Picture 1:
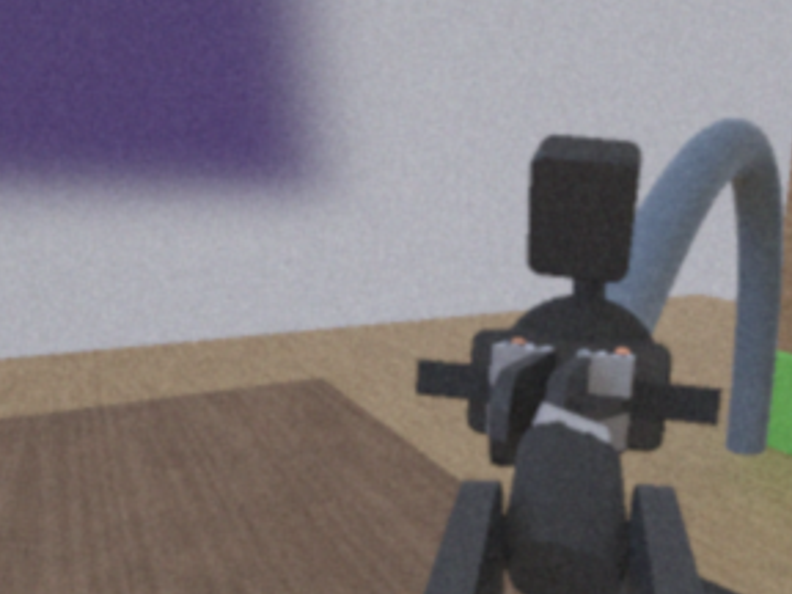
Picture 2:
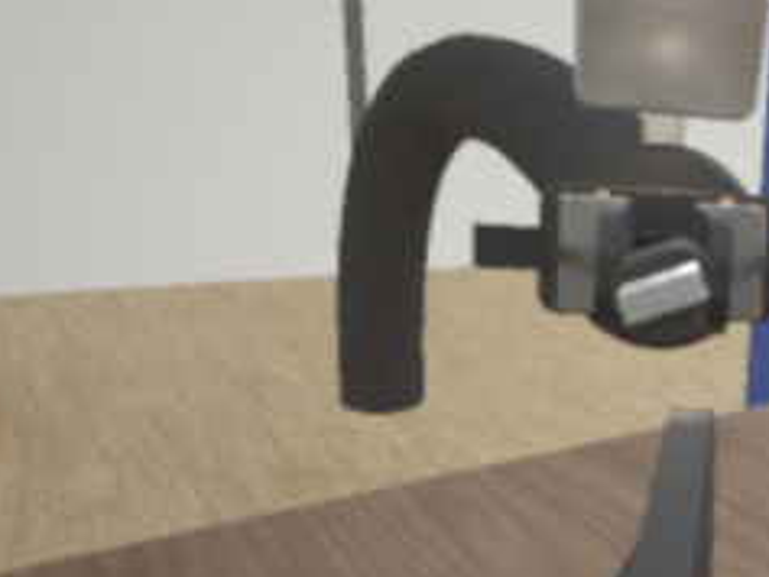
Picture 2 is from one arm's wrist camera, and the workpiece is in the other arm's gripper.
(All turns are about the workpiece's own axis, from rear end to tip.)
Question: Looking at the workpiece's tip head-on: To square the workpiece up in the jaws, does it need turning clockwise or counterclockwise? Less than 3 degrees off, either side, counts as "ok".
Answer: Clockwise

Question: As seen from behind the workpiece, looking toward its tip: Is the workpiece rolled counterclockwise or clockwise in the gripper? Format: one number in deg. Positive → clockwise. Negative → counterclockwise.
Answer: 21

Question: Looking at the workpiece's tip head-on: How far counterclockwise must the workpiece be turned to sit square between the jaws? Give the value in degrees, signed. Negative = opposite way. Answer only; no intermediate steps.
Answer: -21

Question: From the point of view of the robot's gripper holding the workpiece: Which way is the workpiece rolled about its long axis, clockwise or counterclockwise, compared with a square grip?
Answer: Clockwise
